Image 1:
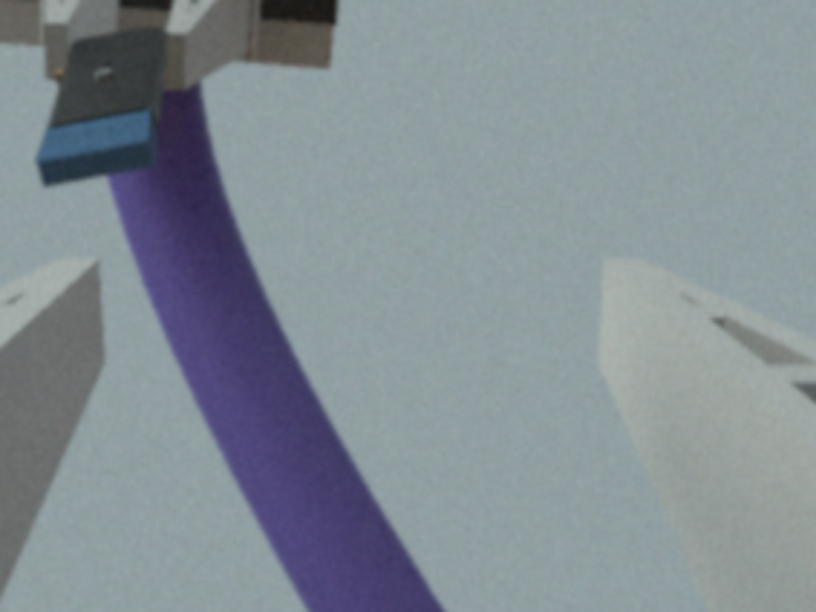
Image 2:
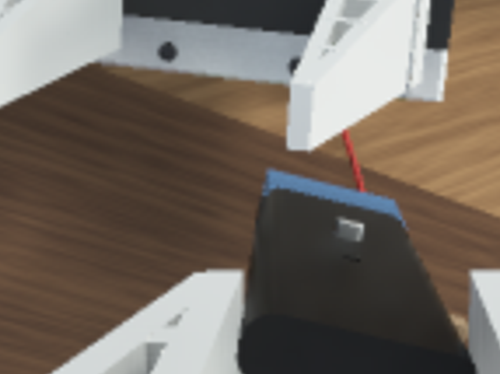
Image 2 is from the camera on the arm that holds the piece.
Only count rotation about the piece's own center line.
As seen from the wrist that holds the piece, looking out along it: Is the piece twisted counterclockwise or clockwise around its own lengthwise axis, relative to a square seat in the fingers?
clockwise
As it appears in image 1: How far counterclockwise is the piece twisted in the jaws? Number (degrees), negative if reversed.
14.7
